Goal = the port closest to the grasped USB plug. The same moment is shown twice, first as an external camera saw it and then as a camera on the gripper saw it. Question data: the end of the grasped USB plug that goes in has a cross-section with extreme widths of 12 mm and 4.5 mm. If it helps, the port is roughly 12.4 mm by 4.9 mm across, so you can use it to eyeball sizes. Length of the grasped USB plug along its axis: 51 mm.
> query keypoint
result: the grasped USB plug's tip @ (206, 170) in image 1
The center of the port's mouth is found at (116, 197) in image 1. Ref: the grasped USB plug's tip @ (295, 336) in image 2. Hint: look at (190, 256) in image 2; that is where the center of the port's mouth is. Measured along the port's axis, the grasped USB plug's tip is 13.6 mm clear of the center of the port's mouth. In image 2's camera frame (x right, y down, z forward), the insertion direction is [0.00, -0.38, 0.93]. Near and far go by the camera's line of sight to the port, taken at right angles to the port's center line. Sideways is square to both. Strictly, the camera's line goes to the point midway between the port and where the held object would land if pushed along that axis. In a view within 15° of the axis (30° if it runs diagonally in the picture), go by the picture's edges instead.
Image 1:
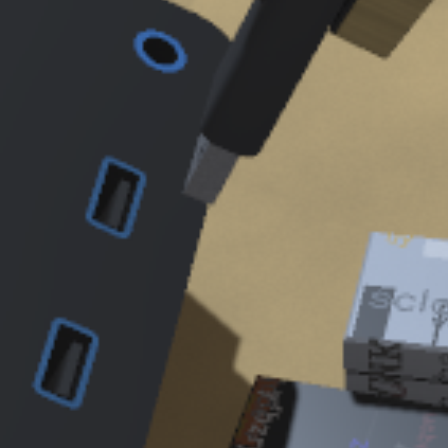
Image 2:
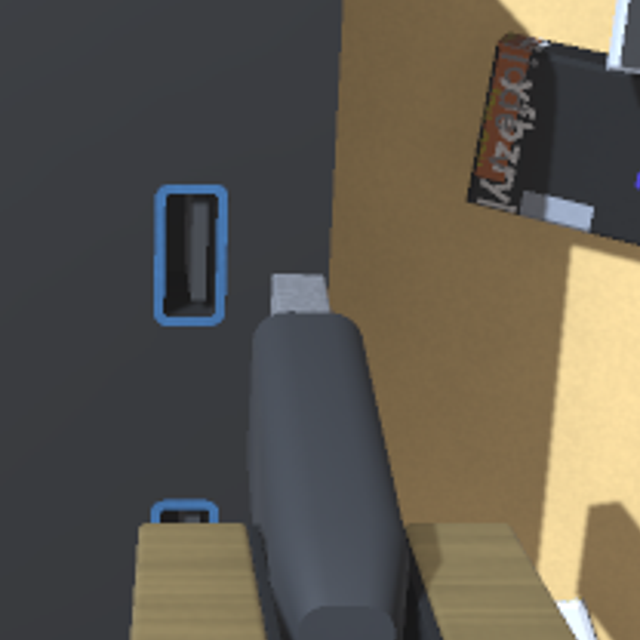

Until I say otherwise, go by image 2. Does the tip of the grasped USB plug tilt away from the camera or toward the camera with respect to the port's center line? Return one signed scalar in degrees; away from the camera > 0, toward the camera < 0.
-1
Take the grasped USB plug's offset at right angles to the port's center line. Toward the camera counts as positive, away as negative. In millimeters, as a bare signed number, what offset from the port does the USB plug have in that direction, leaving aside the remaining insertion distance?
-4
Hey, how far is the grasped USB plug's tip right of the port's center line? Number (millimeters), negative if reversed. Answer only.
+8
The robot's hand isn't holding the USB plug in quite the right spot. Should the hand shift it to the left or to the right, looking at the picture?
It should shift it to the left.
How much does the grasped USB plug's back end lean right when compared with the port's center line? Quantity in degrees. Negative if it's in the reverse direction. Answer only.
-3
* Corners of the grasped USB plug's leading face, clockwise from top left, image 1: (199, 135), (229, 148), (212, 206), (182, 194)
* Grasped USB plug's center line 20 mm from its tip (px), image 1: (258, 74)
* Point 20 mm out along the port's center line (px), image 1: (172, 104)
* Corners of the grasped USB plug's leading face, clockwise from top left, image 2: (272, 272), (324, 273), (317, 398), (266, 396)
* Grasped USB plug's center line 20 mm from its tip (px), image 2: (310, 444)
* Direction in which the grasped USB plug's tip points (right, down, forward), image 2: [0.05, -0.41, 0.91]
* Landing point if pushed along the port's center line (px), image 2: (278, 279)
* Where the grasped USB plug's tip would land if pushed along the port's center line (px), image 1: (167, 233)
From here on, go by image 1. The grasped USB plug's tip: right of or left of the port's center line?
Right
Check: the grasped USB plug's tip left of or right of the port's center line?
Right
